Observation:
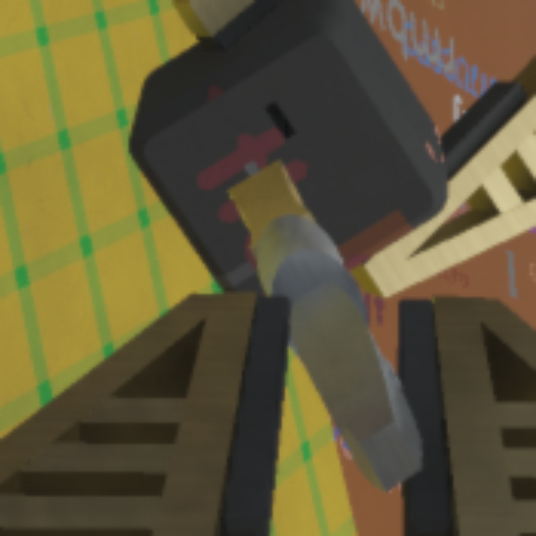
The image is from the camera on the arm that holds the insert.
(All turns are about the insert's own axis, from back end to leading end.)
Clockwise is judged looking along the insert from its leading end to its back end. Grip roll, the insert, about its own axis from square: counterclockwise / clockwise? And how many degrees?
30° clockwise

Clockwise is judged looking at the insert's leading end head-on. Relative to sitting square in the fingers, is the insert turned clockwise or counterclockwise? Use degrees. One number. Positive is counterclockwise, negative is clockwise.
-30
